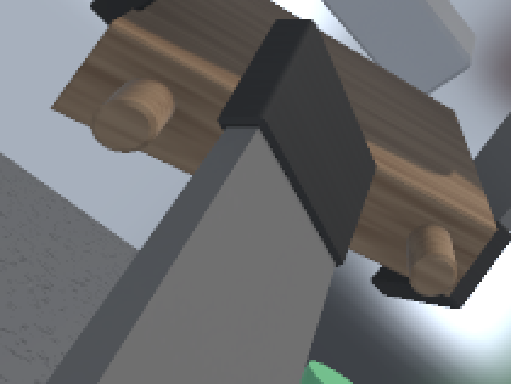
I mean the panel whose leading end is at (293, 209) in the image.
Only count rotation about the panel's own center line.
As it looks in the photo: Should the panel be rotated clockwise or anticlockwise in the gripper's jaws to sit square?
Clockwise
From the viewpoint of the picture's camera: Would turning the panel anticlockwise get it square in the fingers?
No
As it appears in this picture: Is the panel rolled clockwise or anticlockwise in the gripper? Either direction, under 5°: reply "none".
Anticlockwise
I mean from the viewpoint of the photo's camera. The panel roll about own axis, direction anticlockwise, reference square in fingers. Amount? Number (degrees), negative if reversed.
19
